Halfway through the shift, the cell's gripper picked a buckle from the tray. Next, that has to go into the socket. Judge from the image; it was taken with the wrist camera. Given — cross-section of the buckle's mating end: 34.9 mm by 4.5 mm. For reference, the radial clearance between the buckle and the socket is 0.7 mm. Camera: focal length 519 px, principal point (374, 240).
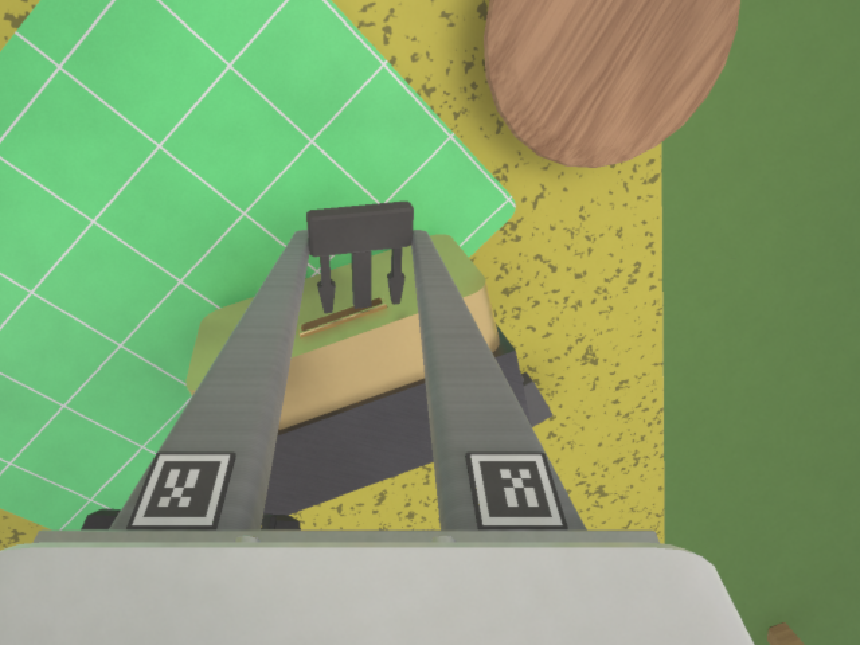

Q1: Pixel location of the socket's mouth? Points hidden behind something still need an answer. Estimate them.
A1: (341, 314)
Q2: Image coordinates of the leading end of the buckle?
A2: (362, 305)
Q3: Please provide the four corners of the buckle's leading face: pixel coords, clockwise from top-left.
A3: (322, 306), (398, 297), (400, 303), (324, 313)
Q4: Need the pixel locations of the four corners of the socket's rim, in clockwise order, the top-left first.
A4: (300, 324), (380, 296), (383, 303), (301, 332)
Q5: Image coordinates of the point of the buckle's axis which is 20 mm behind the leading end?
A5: (361, 265)
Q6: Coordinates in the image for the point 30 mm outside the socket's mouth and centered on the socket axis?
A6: (318, 254)
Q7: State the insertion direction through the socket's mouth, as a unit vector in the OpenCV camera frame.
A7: [0.28, 0.87, 0.42]
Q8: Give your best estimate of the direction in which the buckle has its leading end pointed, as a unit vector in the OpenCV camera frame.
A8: [0.00, 0.84, 0.54]
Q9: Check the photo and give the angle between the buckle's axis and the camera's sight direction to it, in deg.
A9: 50
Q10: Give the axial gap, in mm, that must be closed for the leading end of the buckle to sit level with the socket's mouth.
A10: 6.0 mm
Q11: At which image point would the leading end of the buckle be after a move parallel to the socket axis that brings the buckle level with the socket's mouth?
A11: (366, 317)
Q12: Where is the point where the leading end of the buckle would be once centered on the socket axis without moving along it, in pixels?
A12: (337, 302)
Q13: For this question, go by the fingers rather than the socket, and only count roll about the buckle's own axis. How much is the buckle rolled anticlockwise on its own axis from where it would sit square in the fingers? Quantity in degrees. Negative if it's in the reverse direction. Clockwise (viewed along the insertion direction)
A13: 11
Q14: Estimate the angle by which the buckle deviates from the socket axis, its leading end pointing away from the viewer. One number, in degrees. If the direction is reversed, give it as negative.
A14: 11
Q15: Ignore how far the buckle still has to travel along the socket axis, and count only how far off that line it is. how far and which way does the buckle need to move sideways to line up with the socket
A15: 9.2 mm left
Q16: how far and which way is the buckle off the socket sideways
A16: 9.2 mm right
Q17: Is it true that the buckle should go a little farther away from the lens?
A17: Yes
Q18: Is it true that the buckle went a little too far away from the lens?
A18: No
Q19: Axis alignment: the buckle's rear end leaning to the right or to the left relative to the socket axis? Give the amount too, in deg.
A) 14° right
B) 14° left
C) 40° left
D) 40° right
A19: A
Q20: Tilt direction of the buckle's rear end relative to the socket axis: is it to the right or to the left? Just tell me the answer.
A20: Right
